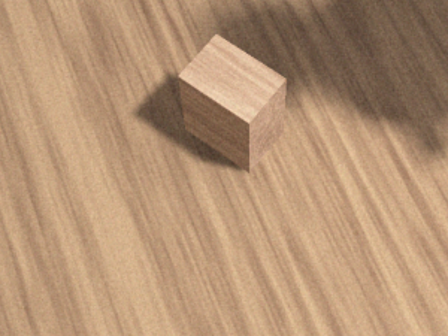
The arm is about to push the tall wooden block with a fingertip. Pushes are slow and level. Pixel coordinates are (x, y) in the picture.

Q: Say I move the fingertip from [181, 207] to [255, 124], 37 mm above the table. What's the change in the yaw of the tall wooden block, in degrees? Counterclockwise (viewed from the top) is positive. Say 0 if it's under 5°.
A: 71
